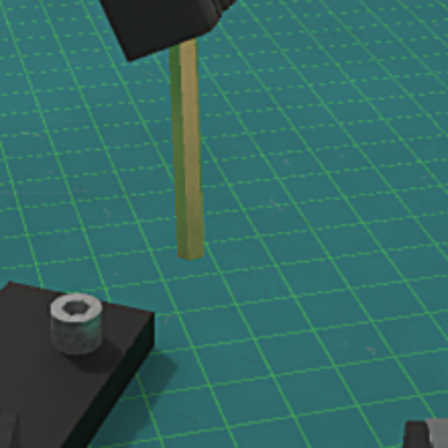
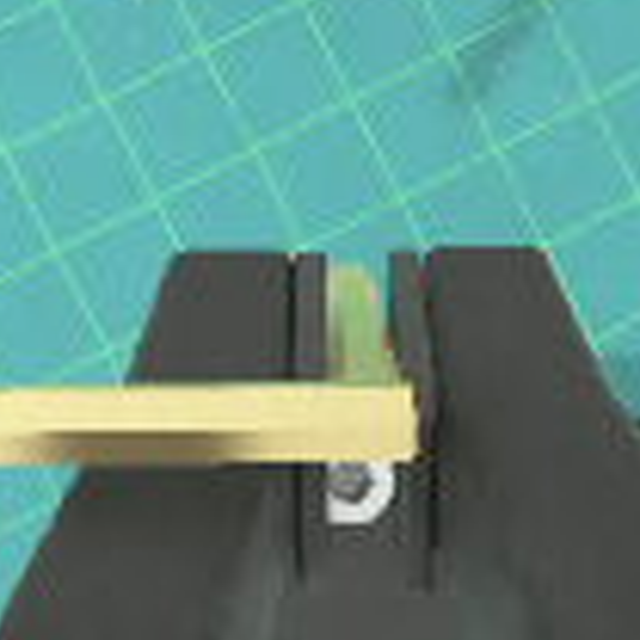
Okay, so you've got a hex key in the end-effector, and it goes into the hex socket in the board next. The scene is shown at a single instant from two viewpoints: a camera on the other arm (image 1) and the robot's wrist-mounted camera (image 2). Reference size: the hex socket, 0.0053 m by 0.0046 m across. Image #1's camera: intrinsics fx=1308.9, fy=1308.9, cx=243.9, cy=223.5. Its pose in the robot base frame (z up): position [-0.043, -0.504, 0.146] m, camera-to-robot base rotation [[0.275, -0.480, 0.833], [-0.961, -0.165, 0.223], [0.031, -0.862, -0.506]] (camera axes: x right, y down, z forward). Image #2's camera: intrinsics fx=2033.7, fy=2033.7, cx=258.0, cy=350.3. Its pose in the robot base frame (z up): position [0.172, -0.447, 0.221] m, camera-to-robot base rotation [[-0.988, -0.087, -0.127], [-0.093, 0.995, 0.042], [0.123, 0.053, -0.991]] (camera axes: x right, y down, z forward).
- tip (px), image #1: (191, 255)
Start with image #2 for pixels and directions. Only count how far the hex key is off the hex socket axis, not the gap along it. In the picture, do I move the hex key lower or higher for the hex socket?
Move it lower in the picture.
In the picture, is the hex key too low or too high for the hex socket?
It's too high in the picture.
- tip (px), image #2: (349, 287)
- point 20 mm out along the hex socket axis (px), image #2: (386, 506)
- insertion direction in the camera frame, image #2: [-0.12, -0.05, 0.99]
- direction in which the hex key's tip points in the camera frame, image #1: [0.02, 0.93, 0.36]
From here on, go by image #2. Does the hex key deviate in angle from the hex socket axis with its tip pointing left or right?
right
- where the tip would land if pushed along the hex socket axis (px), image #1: (190, 315)
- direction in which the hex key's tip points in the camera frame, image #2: [0.03, -0.13, 0.99]
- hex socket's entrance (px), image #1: (75, 307)
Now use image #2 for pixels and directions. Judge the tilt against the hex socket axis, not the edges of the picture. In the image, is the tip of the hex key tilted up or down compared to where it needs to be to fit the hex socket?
up
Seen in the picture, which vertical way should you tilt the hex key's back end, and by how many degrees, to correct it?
Up, 5°
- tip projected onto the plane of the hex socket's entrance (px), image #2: (329, 284)
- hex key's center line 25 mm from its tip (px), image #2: (353, 317)
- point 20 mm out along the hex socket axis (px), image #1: (71, 209)
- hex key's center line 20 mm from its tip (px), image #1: (187, 144)
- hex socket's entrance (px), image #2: (350, 481)
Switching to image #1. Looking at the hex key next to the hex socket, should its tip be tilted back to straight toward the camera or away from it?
Its tip should be tilted back away from the camera.
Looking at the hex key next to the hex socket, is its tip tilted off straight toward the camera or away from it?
Its tip is tilted off toward the camera.
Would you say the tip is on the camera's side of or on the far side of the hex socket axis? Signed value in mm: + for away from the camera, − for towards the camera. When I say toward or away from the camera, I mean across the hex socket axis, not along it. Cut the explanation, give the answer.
-3
